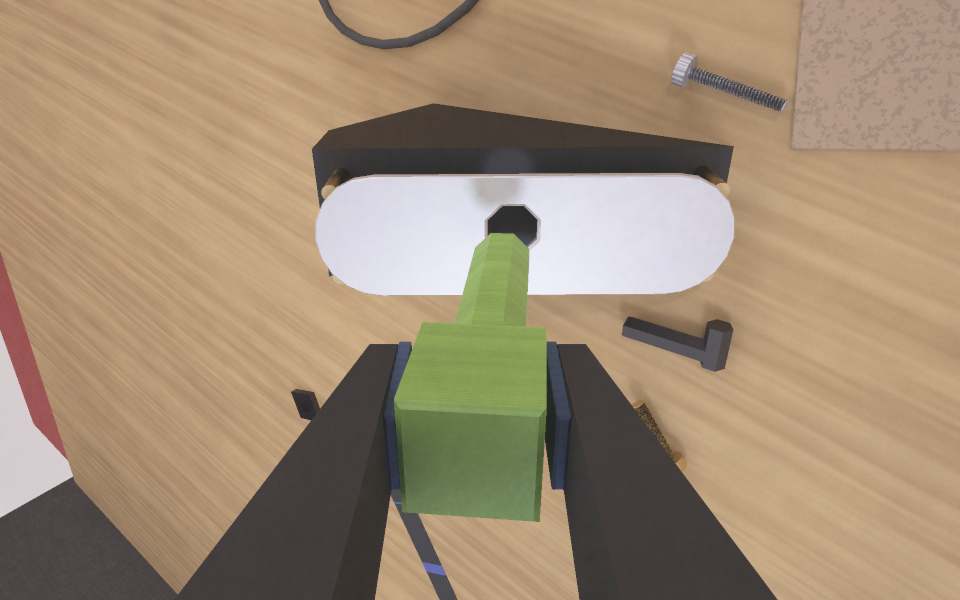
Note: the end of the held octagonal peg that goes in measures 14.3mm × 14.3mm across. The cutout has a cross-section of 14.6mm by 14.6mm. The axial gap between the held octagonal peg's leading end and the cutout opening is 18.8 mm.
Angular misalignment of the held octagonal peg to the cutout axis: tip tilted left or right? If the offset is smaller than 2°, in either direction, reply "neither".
Right

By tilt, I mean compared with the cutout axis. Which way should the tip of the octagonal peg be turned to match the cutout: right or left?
Left

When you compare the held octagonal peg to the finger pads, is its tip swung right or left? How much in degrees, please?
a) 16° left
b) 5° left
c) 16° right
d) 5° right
d

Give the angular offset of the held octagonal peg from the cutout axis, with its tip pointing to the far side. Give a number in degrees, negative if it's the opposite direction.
3

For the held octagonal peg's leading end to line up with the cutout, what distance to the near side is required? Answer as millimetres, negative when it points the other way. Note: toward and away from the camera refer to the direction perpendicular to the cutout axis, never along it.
-1

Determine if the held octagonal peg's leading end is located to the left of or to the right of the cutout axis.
Left

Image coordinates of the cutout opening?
(512, 230)

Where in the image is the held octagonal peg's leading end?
(502, 257)

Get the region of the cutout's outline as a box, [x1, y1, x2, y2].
[487, 207, 537, 253]

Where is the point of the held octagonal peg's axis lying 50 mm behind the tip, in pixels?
(486, 355)

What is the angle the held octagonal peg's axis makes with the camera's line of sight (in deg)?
23°

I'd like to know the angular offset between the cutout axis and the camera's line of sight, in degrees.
22°

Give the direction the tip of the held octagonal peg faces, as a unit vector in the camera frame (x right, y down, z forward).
[0.09, -0.44, 0.89]

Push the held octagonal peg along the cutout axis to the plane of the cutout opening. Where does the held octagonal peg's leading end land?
(500, 230)

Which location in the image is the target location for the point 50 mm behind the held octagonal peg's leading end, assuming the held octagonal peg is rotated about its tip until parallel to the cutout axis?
(510, 364)
